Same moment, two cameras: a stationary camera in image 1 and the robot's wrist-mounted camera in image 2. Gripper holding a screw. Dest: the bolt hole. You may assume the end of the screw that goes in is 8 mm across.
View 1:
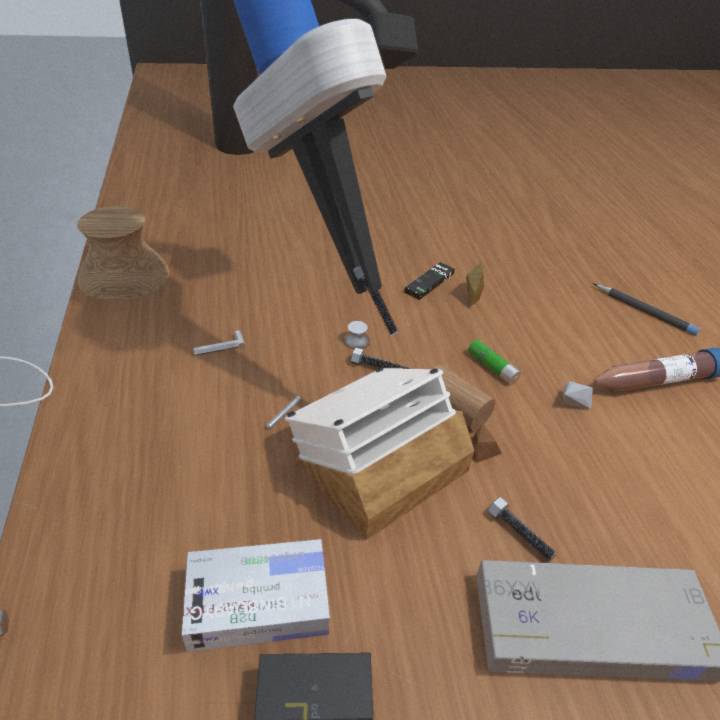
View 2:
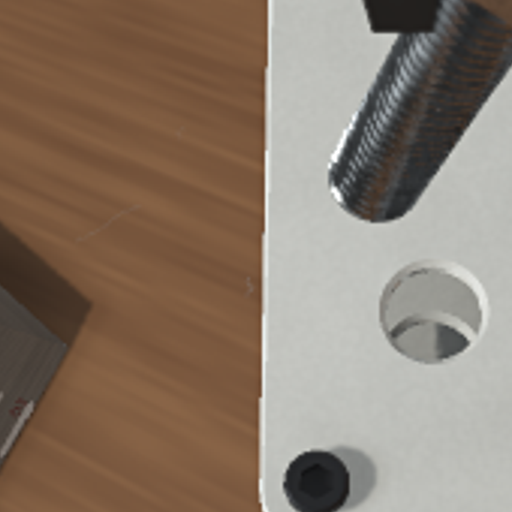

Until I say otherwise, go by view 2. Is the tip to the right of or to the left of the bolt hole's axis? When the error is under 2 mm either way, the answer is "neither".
left
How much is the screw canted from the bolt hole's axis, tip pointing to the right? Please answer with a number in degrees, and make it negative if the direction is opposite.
-14
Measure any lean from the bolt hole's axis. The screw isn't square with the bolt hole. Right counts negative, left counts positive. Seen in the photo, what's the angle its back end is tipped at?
-14°
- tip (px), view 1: (394, 333)
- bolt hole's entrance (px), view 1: (405, 381)
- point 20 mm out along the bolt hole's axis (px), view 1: (397, 355)
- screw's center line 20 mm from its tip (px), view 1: (381, 307)
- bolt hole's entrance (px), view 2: (434, 311)
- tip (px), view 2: (374, 178)
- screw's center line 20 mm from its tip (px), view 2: (435, 80)
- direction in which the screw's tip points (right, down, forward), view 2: [-0.24, 0.21, 0.95]
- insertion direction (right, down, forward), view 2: [0.00, 0.21, 0.98]
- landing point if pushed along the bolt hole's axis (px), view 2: (379, 311)
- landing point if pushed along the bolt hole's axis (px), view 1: (410, 382)
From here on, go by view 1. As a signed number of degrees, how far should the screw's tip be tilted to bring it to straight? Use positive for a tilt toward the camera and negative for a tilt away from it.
-11°
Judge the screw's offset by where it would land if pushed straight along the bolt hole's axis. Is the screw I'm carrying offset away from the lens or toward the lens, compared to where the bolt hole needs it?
It's offset toward the lens.
